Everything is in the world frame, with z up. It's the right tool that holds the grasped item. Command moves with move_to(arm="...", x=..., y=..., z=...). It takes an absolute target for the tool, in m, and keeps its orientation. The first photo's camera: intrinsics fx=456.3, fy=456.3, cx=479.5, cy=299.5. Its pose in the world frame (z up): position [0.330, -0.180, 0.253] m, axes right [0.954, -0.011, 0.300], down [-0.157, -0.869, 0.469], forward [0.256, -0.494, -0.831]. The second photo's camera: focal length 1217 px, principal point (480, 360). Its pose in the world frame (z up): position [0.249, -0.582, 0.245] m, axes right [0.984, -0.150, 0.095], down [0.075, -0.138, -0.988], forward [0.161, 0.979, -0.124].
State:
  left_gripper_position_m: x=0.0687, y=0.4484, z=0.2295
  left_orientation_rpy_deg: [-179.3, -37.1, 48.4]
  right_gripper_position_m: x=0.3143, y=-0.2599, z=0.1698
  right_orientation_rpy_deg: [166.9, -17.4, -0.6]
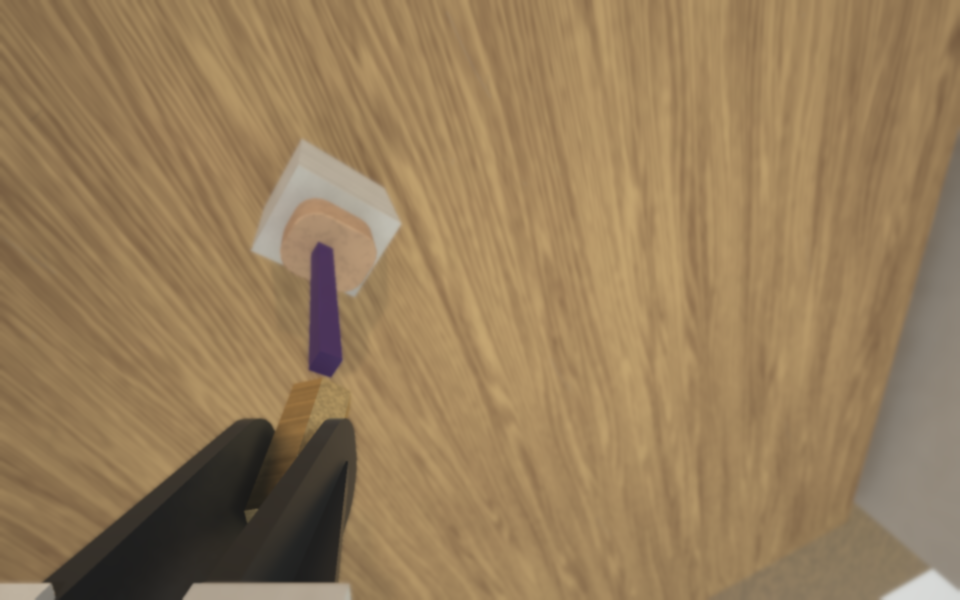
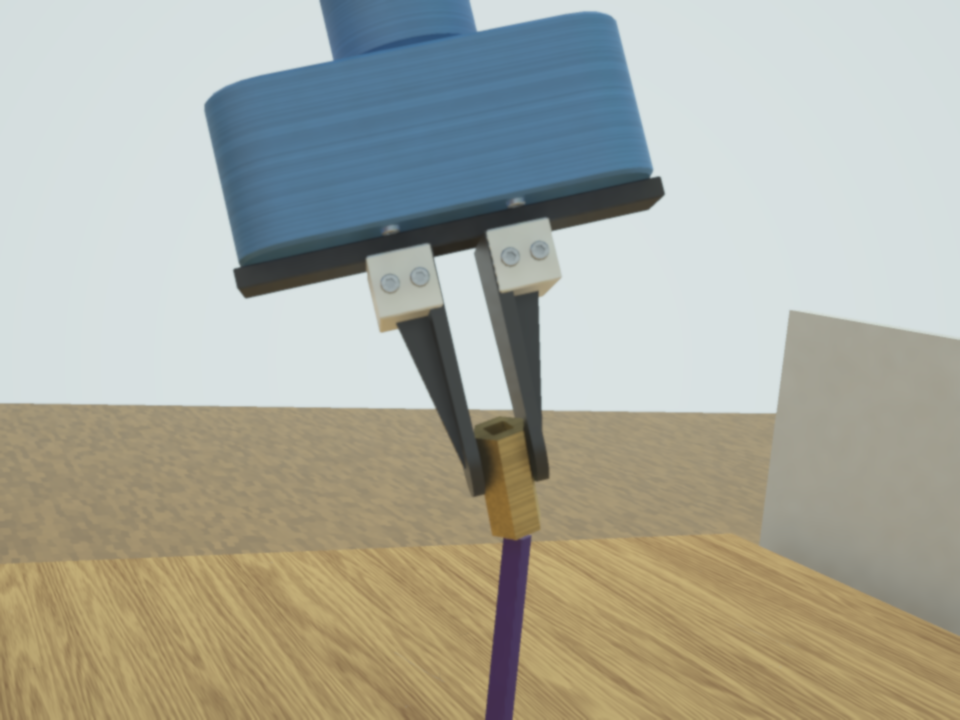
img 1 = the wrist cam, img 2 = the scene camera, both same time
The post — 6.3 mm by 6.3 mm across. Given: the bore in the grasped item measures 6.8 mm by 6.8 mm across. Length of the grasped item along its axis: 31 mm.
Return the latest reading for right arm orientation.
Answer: [166.9, -17.4, -0.6]
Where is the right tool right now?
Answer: x=0.3143, y=-0.2599, z=0.1698
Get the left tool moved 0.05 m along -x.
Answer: move_to(arm="left", x=0.0187, y=0.4484, z=0.2295)
